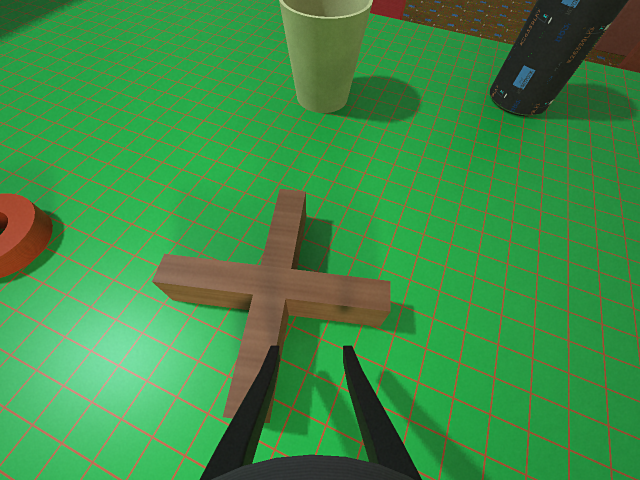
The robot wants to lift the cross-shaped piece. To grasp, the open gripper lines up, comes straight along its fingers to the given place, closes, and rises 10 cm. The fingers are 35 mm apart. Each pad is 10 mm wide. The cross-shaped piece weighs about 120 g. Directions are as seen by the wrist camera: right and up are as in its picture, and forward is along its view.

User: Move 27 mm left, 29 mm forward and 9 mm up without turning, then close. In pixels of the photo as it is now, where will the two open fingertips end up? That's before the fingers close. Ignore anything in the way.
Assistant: [244, 324] and [298, 323]

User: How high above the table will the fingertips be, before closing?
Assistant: 17 mm

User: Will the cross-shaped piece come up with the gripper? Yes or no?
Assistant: Yes

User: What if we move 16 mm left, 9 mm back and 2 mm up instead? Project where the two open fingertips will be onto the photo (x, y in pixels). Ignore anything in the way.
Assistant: [247, 357] and [314, 357]

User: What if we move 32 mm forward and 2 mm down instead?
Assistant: [286, 339] and [339, 338]

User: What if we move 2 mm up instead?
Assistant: [279, 350] and [342, 350]
